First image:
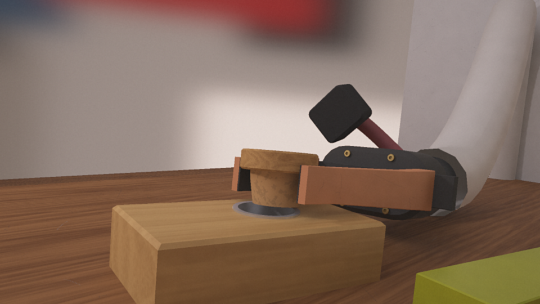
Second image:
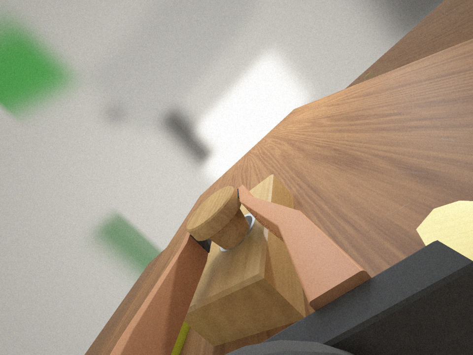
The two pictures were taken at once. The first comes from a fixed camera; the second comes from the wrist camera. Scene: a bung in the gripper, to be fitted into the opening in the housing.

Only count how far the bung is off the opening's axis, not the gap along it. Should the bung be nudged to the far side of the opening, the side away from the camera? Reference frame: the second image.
Yes
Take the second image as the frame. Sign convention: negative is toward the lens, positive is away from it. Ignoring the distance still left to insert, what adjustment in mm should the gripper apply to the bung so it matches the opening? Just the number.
6
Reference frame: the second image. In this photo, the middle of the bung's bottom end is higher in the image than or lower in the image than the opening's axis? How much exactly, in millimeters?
Lower, 3 mm
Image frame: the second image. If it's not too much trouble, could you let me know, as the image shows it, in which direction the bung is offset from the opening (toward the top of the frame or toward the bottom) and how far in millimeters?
Toward the bottom of the frame, 3 mm
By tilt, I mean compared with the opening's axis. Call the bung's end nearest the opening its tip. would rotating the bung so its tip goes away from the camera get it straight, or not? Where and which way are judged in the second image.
no
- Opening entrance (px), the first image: (266, 208)
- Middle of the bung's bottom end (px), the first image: (275, 204)
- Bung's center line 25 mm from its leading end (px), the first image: (279, 157)
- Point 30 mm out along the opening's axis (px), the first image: (271, 151)
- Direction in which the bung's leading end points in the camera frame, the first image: [-0.08, 1.00, -0.01]
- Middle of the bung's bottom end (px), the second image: (235, 234)
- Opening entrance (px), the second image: (237, 231)
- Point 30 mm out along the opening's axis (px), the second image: (208, 202)
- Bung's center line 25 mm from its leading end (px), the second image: (212, 209)
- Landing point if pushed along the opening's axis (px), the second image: (236, 236)
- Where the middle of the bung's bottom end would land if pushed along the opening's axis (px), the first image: (275, 207)
